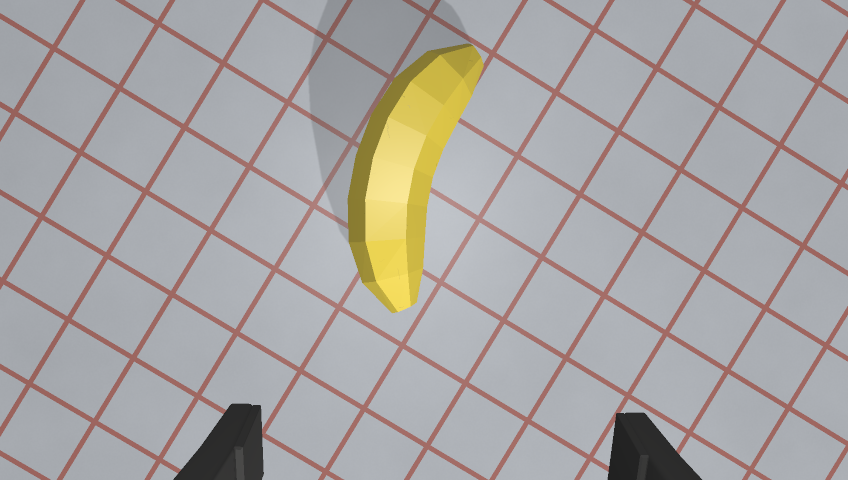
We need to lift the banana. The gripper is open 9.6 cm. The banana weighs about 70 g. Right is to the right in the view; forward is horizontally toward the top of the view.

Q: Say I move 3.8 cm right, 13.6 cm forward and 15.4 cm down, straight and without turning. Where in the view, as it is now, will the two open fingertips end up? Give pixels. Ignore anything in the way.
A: (405, 76) and (591, 82)

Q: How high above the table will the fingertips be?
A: -3.6 cm

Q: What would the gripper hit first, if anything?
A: The banana

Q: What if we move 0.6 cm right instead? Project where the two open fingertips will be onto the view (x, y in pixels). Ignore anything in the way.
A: (286, 439) and (634, 446)
